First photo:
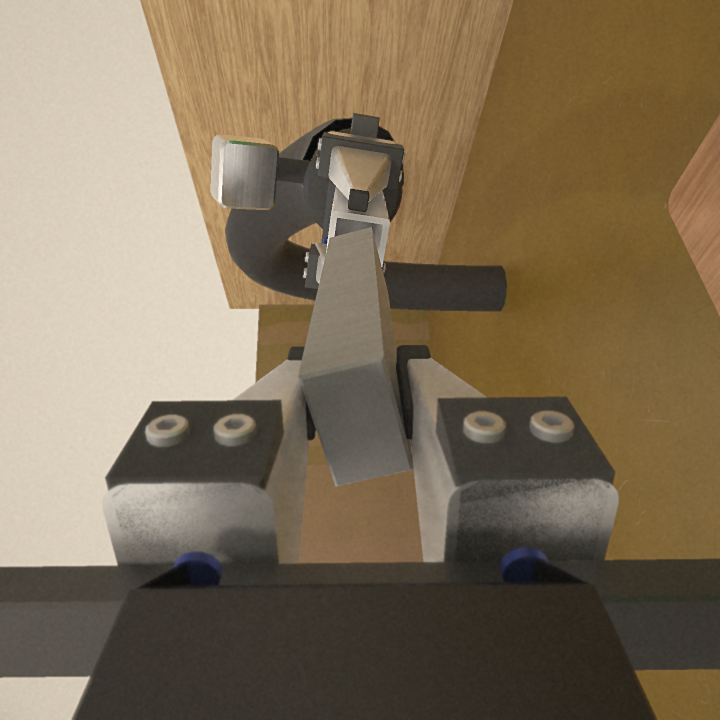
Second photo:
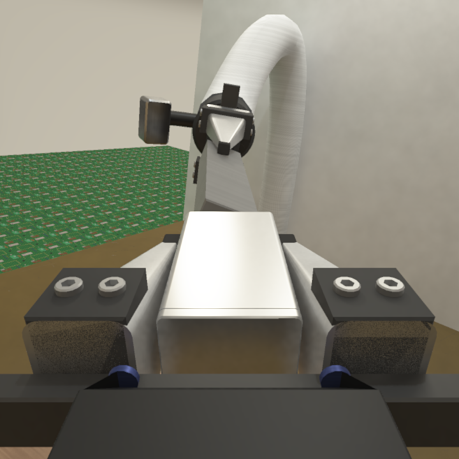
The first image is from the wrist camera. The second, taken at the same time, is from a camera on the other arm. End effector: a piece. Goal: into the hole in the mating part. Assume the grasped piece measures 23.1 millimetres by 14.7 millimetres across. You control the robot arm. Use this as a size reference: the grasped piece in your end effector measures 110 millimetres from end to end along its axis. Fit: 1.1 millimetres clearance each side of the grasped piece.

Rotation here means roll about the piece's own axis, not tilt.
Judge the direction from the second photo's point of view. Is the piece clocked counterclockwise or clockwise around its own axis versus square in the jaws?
Clockwise

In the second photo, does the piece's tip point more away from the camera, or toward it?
Toward

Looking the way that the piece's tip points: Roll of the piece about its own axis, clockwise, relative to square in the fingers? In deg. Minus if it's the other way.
-14

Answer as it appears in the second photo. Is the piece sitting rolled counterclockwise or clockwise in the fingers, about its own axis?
Clockwise
